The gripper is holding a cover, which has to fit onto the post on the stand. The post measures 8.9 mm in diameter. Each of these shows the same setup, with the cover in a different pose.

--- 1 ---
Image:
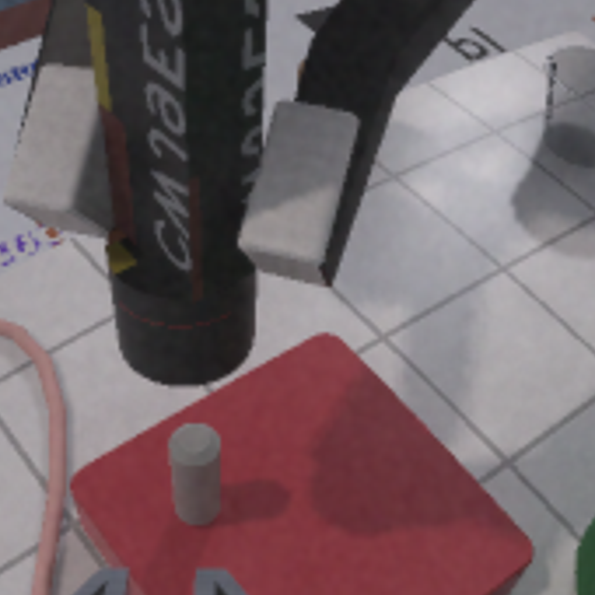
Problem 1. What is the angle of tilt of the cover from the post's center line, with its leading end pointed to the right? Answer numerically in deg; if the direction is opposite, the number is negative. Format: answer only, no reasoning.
0
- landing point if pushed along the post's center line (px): x=191, y=445
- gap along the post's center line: 29 mm

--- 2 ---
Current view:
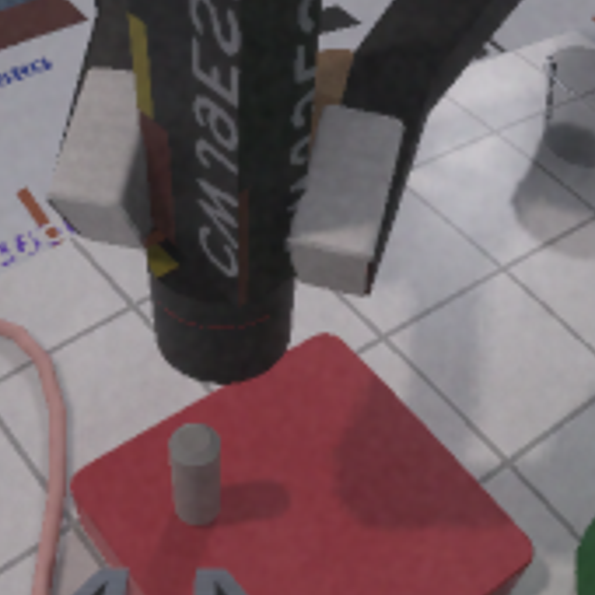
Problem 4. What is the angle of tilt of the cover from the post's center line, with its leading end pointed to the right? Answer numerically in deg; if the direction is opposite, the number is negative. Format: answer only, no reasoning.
1
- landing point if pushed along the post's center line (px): x=222, y=439
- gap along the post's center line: 29 mm

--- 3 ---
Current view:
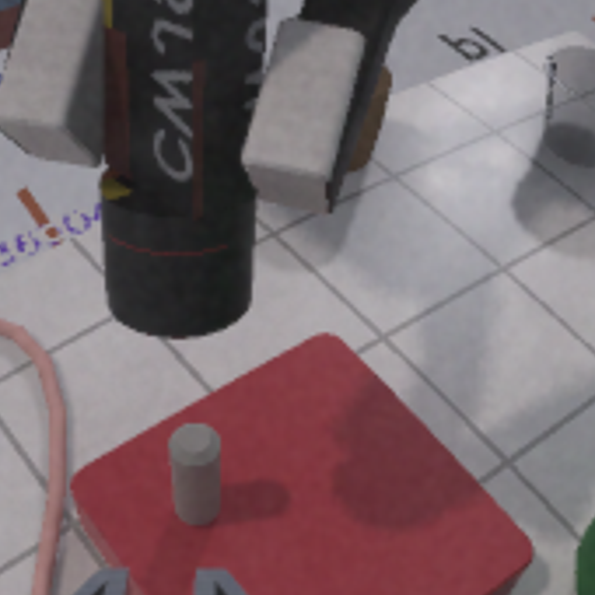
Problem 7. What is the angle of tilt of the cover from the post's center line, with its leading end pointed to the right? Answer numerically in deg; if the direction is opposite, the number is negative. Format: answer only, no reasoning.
-2
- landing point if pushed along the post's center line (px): x=187, y=448
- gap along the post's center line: 38 mm

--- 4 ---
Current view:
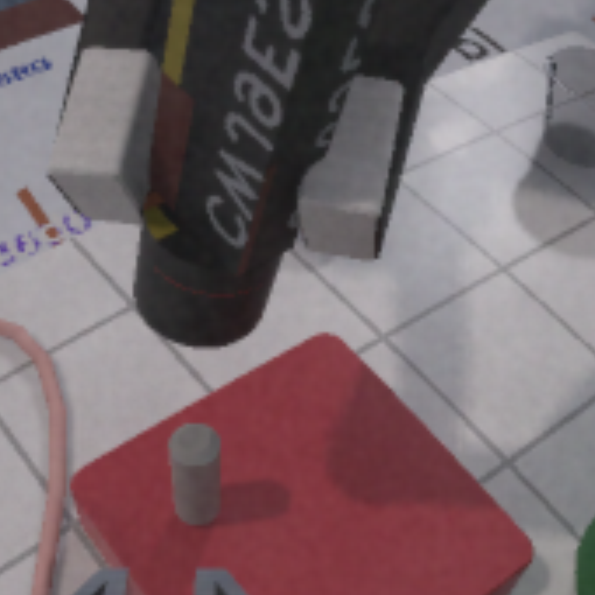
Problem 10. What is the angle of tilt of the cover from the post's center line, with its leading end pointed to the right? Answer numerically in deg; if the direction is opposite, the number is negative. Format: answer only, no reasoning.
-9
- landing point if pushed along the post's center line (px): x=203, y=411
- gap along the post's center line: 30 mm

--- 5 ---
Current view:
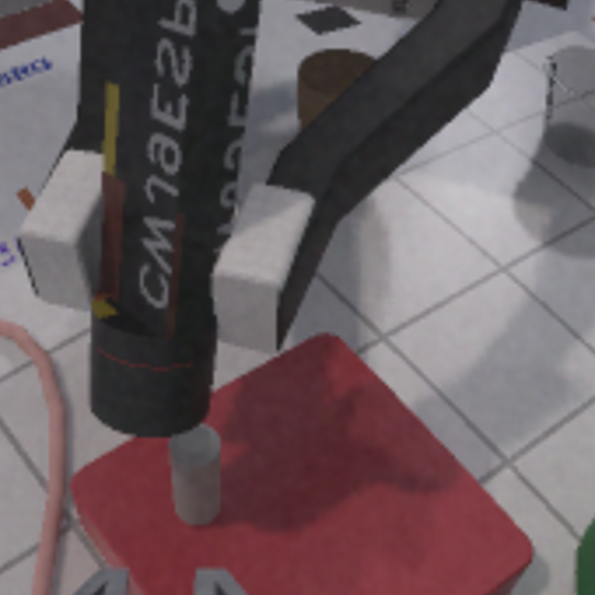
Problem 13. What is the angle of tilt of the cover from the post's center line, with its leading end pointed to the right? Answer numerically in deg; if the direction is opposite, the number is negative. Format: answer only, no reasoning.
-8
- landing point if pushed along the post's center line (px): x=153, y=438
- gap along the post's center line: 10 mm

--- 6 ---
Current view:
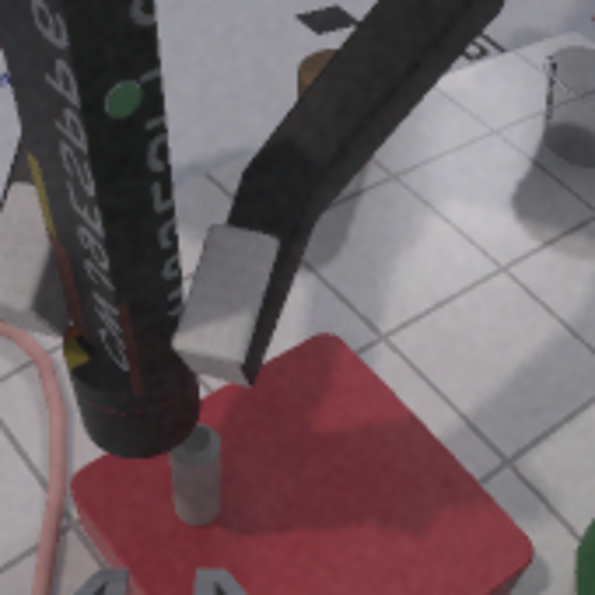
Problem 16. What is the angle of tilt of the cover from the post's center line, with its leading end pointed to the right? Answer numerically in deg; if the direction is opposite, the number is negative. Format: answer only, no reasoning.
2
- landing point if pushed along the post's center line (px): x=144, y=436
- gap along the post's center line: 8 mm

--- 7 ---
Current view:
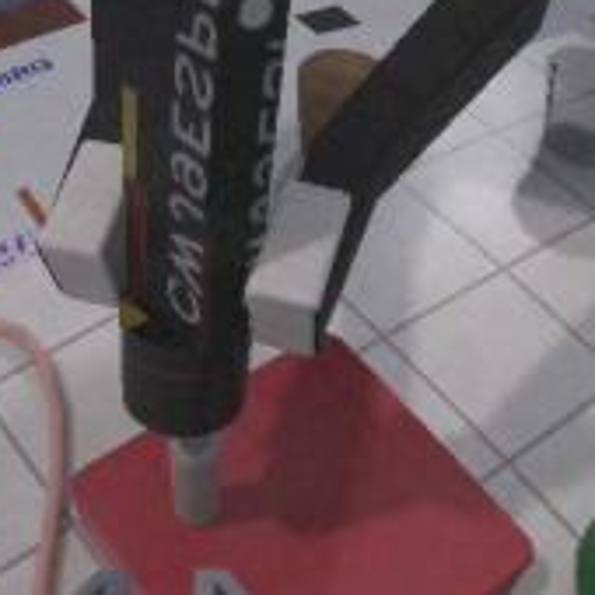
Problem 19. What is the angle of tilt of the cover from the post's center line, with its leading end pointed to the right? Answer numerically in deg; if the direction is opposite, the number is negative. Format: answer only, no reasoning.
-4
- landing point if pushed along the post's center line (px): x=186, y=439
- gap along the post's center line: 13 mm

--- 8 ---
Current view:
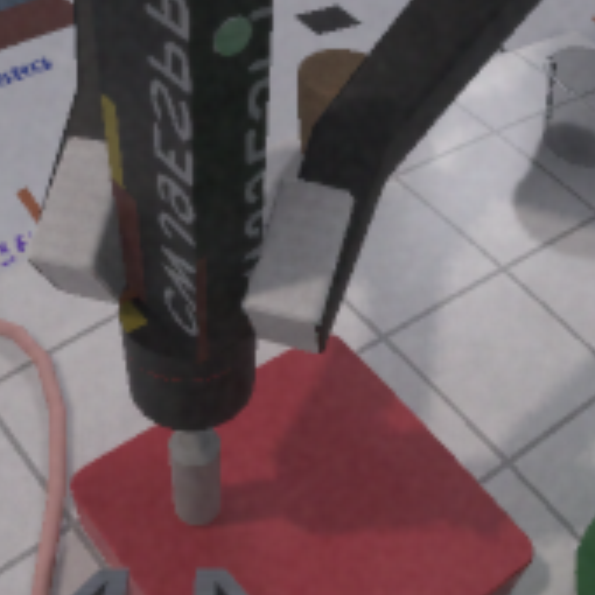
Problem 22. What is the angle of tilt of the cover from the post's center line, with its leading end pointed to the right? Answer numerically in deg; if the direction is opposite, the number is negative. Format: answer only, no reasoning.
0
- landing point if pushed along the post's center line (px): x=194, y=438
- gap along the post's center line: 17 mm
